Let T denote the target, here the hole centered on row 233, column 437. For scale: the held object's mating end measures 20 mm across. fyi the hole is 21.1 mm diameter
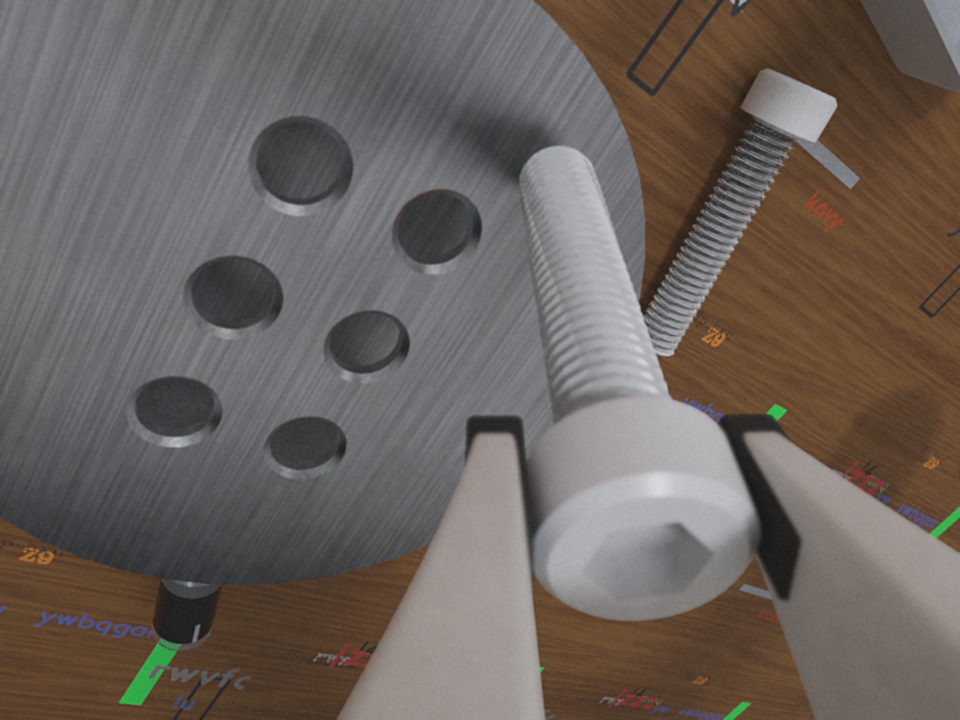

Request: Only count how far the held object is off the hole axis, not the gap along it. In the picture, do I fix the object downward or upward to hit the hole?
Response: Fix it downward in the picture.

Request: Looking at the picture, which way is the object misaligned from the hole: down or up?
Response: Up

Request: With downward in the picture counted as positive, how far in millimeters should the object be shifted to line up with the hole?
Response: +15.1 mm

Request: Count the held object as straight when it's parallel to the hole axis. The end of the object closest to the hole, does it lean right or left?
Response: It leans right.

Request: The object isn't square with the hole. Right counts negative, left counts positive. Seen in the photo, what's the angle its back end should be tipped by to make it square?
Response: -15°

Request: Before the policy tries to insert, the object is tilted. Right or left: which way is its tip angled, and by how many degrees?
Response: Right, 15 degrees

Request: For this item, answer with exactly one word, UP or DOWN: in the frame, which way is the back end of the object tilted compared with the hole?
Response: DOWN

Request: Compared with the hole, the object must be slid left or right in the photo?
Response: Left

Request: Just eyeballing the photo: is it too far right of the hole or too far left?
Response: It's too far right.

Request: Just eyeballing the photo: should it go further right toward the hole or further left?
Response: It should go further left.
